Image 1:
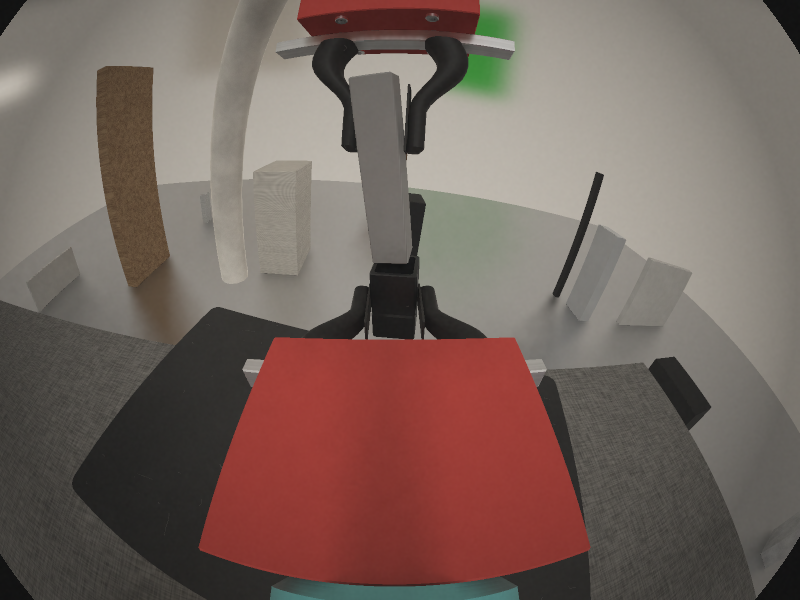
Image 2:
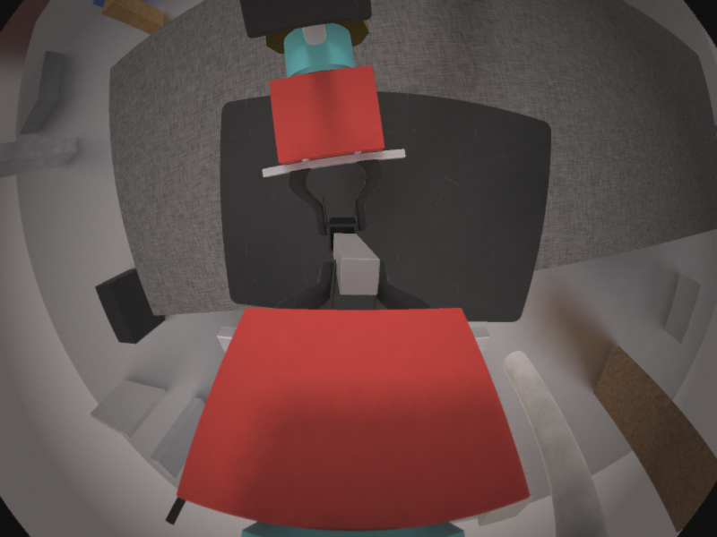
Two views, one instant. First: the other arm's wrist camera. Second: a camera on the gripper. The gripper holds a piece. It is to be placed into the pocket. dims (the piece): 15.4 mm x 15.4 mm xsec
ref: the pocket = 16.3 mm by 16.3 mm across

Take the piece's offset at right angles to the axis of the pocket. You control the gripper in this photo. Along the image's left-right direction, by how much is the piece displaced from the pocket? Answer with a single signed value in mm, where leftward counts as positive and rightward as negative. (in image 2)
-1.6 mm
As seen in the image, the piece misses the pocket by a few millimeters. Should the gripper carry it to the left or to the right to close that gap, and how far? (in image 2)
To the left, 1.6 mm
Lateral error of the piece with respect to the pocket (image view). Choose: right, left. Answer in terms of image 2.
Right
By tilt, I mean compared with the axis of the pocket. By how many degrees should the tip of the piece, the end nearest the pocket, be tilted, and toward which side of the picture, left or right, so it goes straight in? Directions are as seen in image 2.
4° to the right
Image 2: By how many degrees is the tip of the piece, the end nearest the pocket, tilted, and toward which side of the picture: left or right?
4° to the left
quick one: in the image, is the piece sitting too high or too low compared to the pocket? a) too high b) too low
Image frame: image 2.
b
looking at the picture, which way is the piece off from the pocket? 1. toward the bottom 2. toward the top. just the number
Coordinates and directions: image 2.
1
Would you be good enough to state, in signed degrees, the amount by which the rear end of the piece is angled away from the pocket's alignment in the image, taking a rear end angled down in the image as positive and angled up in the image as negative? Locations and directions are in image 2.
-4°
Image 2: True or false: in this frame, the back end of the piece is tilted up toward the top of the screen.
True
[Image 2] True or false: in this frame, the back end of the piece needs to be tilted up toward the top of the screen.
False
